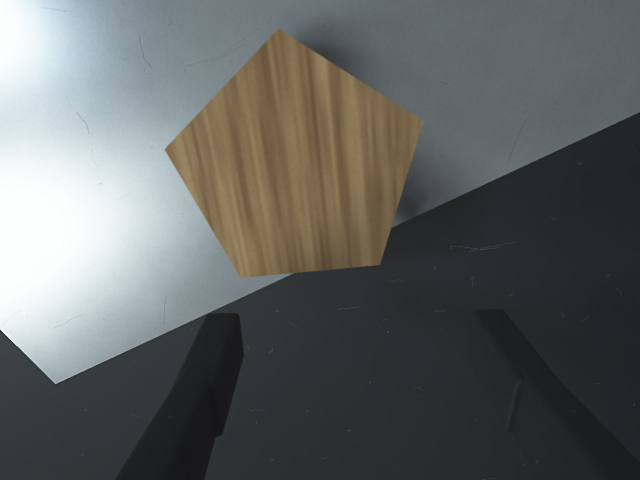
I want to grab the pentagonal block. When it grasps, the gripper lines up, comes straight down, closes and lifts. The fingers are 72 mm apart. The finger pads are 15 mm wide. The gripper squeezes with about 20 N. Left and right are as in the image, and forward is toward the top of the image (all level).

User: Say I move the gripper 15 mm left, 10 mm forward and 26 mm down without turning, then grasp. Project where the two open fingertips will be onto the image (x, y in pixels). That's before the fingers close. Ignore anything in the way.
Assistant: (212, 270) and (406, 267)

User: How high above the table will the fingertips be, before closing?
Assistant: 29 mm

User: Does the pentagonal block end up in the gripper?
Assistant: Yes
